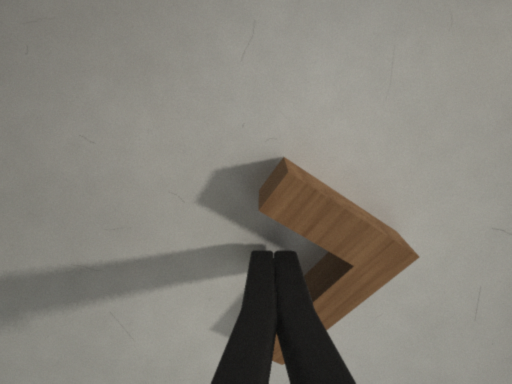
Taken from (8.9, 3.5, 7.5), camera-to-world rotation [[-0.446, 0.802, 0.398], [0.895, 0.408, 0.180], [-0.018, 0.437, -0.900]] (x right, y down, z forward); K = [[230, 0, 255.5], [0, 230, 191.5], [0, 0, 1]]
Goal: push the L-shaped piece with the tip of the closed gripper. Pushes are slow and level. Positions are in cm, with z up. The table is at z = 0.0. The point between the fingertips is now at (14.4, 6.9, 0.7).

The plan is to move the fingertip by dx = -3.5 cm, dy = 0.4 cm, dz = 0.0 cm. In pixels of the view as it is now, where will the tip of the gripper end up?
(335, 196)

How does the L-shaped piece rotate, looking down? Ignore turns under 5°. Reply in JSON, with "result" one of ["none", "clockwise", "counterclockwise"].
{"result": "clockwise"}
